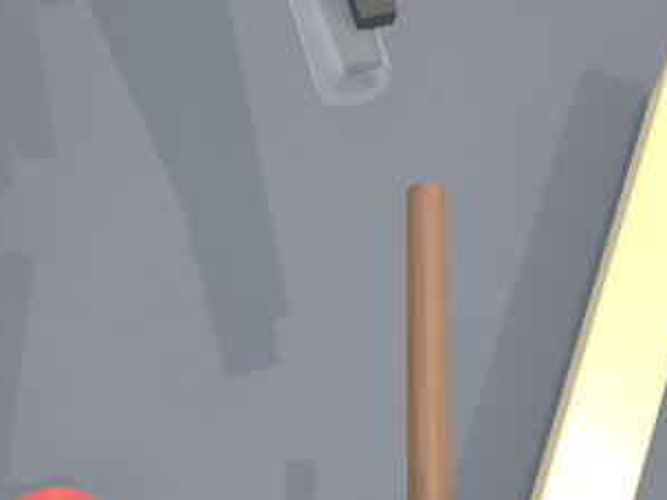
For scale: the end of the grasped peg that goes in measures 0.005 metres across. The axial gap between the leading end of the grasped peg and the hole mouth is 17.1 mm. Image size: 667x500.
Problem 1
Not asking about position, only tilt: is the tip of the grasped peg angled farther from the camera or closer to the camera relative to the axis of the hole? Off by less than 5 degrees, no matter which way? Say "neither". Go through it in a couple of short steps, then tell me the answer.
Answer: If it were straight, the grasped peg would be seen about 64° from end-on
It's seen about 61° from end-on
Its rear end leans 64 - 61 = 3° closer to the camera, so its tip points farther from the camera
Answer: neither

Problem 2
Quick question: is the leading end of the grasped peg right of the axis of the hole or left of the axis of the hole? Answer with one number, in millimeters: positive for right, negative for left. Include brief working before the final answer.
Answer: Tip at (427, 192), hole at (355, 84)
Gap along the axis ≈ 17.1 mm
Pushed straight in, it lands at (388, 73)
Its miss has a component of 34.7 px right
Scale that way ≈ 8.09 px/mm
Offset = 34.7 / 8.09 = 4.3 mm
Answer: 4.3

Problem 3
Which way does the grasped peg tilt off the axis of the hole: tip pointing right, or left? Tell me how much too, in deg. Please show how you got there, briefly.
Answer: Tip at (427, 192)
30 mm back along its center line: (428, 428)
If it were straight, that would be at (501, 420)
The difference has a component of 71.2 px left
At about 8.79 px/mm, that's 71.2 / 8.79 = 8.1 mm
Its rear end leans asin(8.1 / 30) = 16° that way, so its tip points right
Answer: Right, 16 degrees

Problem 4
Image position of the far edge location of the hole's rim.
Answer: (359, 95)

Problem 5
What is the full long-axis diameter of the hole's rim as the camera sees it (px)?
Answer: 44 px

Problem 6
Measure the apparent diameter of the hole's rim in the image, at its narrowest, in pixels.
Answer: 23 px

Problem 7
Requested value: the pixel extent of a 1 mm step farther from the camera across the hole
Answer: 4.3

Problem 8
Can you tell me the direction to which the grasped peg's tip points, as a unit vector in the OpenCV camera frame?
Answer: [0.01, -0.95, 0.31]
